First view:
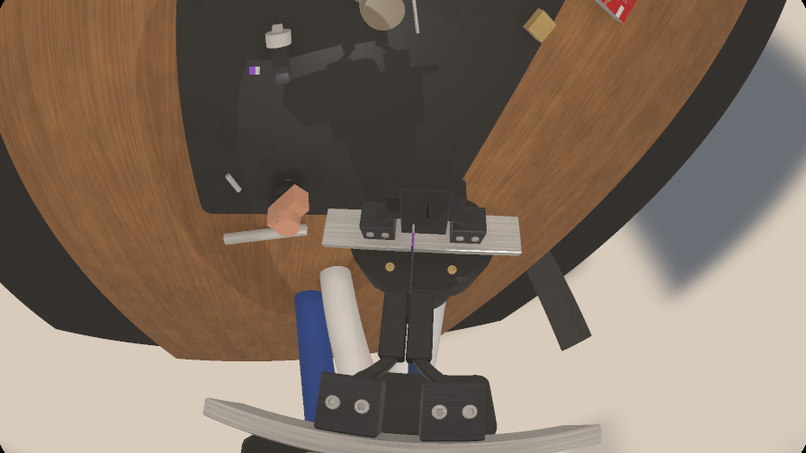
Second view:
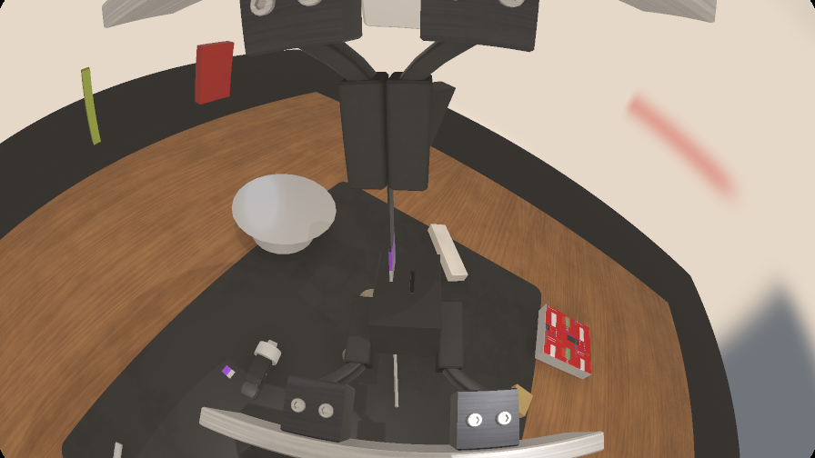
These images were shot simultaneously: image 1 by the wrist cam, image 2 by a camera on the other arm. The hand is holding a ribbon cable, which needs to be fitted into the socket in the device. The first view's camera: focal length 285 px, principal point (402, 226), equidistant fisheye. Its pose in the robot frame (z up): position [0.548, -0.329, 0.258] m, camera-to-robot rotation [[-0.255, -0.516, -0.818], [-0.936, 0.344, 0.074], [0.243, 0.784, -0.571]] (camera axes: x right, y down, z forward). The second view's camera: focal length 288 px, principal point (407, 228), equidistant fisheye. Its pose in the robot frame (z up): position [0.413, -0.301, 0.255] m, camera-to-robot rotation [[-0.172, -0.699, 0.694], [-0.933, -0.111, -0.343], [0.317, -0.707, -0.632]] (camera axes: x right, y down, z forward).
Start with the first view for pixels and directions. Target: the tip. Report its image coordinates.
(413, 230)

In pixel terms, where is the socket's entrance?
(427, 212)

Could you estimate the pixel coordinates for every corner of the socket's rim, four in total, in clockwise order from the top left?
(426, 205), (429, 205), (428, 218), (425, 218)

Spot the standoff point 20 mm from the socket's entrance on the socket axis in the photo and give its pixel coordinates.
(426, 257)

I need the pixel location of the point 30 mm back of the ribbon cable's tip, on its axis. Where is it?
(408, 303)

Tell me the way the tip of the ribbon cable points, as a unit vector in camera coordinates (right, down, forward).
[0.07, -0.76, 0.64]

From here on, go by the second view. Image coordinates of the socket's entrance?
(412, 281)

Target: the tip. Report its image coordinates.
(392, 271)

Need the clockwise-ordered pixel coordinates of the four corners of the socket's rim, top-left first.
(410, 270), (414, 270), (413, 292), (409, 292)

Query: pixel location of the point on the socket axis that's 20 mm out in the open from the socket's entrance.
(413, 227)

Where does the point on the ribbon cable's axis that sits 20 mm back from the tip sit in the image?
(390, 206)

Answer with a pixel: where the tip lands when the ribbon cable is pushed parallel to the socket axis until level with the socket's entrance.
(393, 287)

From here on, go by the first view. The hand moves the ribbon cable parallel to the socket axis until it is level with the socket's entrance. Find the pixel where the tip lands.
(414, 216)

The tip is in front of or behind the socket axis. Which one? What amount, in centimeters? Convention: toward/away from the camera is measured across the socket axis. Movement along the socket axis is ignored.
Behind, 0.3 cm

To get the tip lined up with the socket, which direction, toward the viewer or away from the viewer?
Toward

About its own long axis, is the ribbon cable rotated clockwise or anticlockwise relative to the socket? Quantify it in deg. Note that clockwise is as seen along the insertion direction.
0.0°

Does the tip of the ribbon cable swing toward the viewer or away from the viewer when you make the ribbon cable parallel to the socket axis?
Toward

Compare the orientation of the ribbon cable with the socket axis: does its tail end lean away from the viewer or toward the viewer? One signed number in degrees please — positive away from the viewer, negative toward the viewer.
-3.8
